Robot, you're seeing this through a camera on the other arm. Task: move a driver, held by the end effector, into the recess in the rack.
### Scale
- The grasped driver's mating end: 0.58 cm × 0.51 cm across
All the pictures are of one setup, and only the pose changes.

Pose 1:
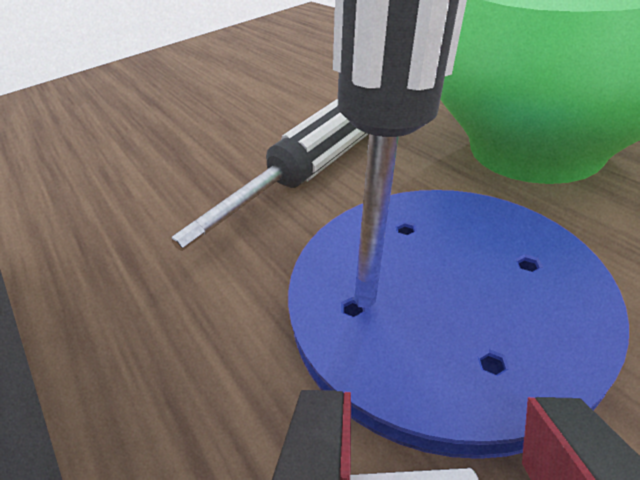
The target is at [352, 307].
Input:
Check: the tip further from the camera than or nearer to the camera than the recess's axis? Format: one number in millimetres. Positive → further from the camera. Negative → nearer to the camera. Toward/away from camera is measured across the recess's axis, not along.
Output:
-0.3
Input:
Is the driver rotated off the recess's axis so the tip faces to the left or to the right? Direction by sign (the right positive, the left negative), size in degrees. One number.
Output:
-6
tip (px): [364, 301]

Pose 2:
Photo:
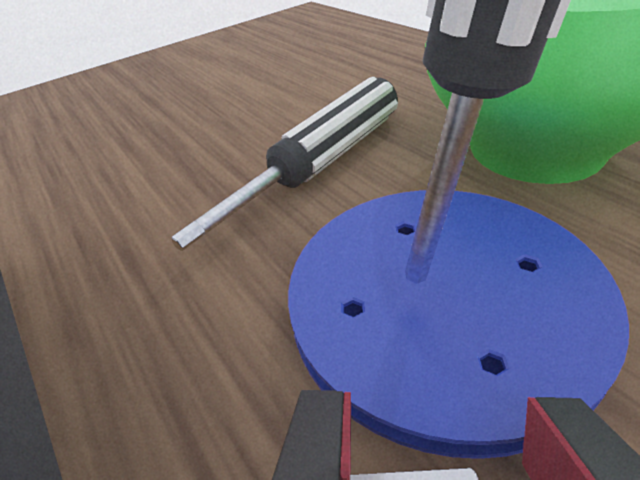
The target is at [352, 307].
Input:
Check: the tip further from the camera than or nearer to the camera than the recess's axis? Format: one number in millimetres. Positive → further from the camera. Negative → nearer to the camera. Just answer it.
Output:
3.2
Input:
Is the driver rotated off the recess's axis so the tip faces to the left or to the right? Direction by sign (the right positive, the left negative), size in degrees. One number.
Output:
-9
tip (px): [415, 276]

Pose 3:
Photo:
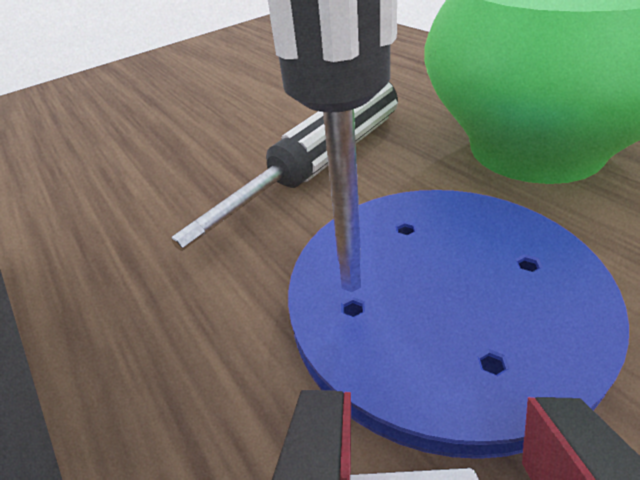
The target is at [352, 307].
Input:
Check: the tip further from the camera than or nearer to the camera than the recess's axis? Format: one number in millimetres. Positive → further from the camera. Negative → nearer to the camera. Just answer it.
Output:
0.0
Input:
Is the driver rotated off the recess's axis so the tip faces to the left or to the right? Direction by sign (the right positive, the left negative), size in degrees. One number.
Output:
0
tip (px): [351, 284]

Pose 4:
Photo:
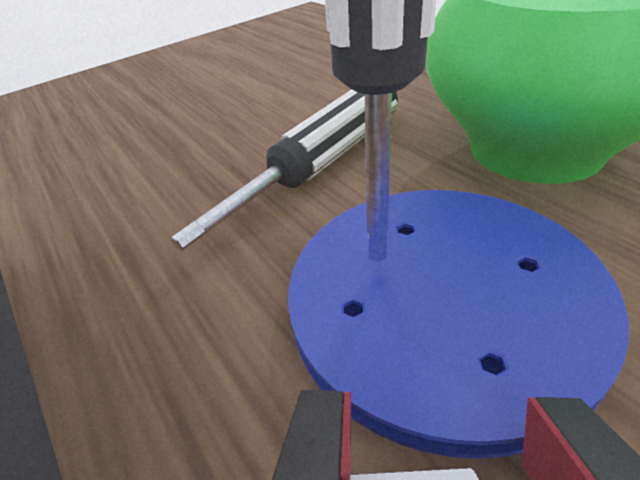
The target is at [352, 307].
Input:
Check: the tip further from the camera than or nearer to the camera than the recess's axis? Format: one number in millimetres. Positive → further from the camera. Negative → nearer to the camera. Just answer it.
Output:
14.4
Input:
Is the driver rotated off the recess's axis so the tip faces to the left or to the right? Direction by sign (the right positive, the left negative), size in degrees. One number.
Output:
-1
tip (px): [377, 255]

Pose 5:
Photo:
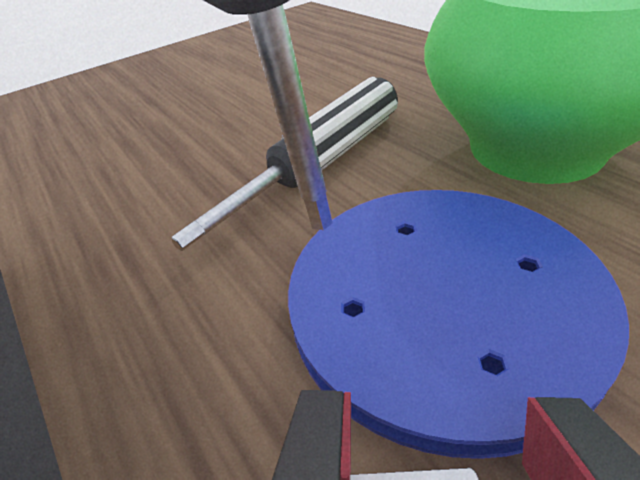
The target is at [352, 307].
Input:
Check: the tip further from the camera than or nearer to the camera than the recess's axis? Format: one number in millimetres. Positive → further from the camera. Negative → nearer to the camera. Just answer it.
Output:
4.0
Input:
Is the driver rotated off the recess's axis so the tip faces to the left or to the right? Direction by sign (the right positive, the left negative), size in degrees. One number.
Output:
5
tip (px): [321, 223]

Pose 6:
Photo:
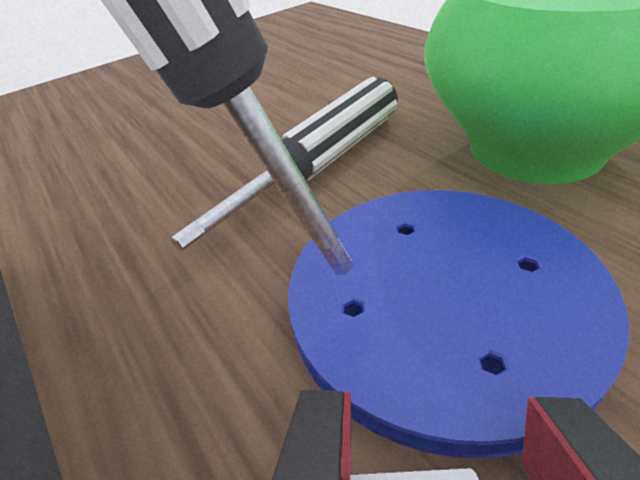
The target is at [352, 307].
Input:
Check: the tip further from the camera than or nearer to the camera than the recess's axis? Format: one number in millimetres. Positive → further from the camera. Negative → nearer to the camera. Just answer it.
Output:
0.4
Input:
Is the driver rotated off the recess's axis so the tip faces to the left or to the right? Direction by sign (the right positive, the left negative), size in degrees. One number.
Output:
20
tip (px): [344, 267]

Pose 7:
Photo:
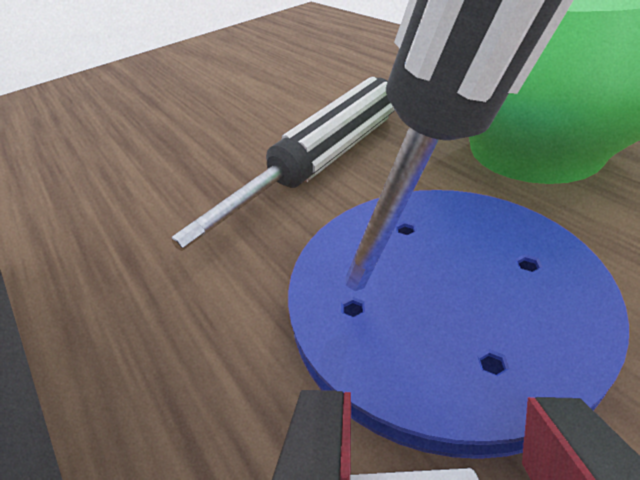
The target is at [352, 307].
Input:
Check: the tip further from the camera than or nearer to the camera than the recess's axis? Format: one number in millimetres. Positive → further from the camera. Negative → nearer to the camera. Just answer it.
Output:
1.3
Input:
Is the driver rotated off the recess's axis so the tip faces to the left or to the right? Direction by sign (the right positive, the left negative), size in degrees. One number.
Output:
-18
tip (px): [354, 283]

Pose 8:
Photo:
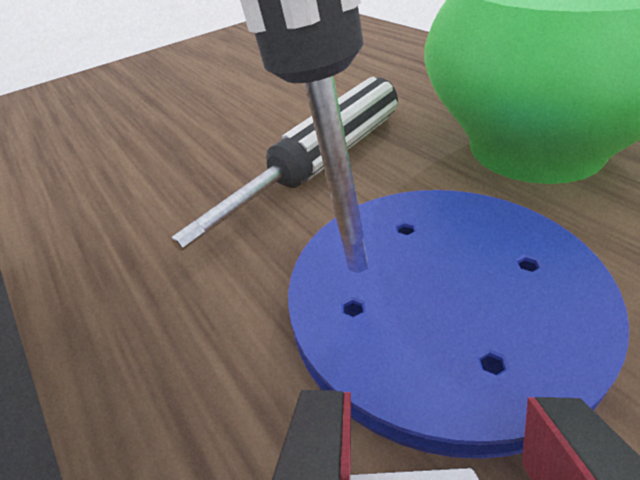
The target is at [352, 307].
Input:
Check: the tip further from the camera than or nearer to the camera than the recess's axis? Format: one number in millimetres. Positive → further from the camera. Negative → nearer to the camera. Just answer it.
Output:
3.4
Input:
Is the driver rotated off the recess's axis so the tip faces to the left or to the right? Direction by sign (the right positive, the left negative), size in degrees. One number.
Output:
7
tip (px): [358, 266]
